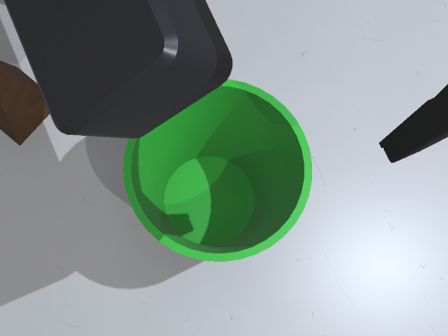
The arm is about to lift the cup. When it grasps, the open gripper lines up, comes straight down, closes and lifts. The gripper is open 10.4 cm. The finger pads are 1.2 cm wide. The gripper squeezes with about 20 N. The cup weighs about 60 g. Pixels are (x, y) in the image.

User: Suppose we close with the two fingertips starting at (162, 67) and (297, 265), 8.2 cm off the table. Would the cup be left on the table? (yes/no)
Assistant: yes
